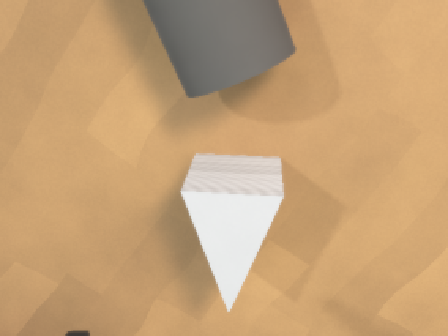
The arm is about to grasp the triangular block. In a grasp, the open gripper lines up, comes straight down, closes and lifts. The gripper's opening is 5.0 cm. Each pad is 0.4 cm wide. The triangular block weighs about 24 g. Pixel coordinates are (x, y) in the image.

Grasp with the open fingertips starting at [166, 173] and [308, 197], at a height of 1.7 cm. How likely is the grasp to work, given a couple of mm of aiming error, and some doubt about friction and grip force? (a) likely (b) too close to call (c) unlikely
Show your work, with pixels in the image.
Way in: clear.
The fingers overlap it by 2.0 cm from their tips.
Width at the pads: 3.0 cm
Once gripped, the pads press on it about 5° from head-on.
Weight: about 24 g
Center of mass: [234, 212], 1.0 cm horizontally from the middle of where it's gripped
The pads can hold that.
Answer: a
